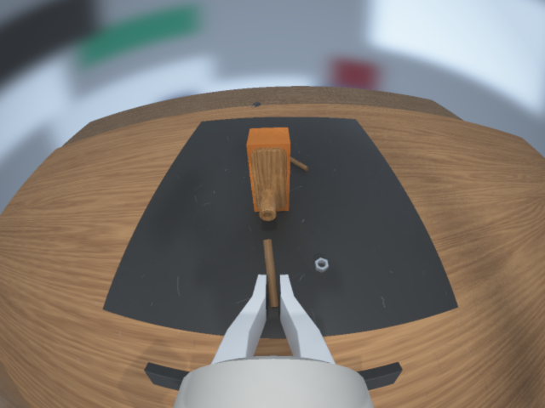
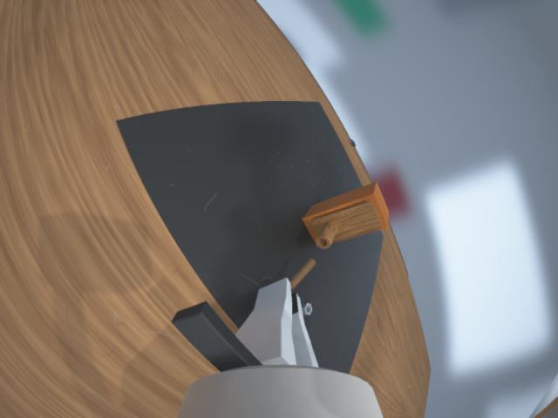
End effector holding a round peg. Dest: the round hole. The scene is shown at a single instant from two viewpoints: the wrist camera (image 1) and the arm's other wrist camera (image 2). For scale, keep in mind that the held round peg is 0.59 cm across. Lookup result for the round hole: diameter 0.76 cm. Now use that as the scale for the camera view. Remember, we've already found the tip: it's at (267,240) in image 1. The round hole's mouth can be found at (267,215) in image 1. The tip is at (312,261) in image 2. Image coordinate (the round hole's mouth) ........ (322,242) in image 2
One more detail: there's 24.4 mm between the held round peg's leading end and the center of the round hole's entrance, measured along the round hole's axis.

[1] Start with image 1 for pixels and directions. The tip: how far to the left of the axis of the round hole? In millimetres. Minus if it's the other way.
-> 0.0
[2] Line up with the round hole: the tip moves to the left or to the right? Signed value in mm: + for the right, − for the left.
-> 0.0
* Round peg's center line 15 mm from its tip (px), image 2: (299,275)
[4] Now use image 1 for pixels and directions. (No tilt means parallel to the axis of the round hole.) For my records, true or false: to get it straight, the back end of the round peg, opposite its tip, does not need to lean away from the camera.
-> True
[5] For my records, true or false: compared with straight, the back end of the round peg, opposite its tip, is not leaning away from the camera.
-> False
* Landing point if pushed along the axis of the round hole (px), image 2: (323,242)
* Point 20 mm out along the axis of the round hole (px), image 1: (267,235)
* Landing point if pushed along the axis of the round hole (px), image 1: (267,215)
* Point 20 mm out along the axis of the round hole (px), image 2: (314,257)
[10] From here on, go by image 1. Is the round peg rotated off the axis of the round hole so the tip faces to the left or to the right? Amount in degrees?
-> Left, 7 degrees
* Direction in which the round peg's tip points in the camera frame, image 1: [-0.11, -0.92, 0.38]
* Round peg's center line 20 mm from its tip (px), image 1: (270,268)
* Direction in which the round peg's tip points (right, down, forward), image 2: [0.67, -0.59, 0.46]
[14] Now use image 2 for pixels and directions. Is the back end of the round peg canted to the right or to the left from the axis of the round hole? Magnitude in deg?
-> Left, 11 degrees
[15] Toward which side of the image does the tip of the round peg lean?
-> Right
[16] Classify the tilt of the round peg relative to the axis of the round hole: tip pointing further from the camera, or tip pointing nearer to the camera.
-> Nearer
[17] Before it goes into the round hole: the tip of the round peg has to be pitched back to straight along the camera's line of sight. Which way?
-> Away from the lens
